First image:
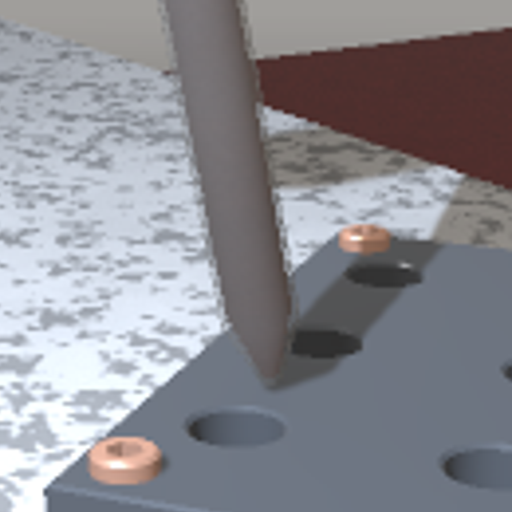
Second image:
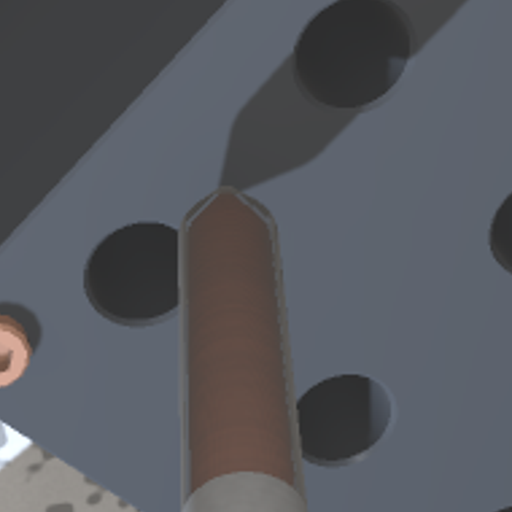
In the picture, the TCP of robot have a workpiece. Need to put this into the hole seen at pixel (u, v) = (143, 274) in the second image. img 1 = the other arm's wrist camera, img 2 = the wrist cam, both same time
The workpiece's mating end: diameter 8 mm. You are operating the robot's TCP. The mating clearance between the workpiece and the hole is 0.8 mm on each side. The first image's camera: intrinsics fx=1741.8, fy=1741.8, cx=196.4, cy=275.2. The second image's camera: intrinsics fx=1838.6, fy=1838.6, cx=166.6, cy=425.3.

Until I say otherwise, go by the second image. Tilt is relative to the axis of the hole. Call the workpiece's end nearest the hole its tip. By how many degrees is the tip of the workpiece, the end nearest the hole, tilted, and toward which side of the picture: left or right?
10° to the right
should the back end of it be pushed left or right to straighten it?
right
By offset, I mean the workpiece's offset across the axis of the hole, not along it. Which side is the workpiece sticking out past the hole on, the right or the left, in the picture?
right
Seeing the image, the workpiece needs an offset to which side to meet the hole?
The left
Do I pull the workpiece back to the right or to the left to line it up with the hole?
left
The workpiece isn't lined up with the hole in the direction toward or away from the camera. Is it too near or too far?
Too near
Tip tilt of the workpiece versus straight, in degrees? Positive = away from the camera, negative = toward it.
+4°
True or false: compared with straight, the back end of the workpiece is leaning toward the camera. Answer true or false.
true
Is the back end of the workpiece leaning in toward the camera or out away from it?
toward
